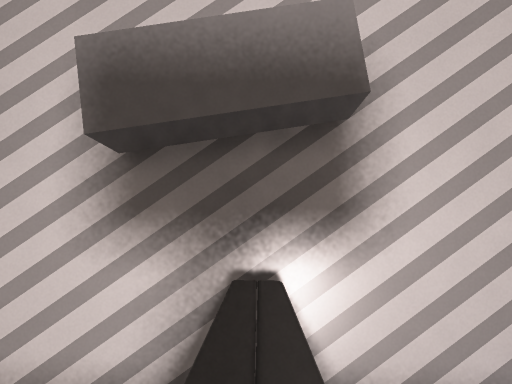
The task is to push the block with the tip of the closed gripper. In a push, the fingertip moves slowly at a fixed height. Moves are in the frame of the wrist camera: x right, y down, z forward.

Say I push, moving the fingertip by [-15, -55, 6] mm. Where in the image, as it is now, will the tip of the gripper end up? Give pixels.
[203, 88]

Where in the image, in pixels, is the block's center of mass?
[224, 81]

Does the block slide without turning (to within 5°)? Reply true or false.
false

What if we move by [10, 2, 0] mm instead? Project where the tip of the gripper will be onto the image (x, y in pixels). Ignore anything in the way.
[294, 299]
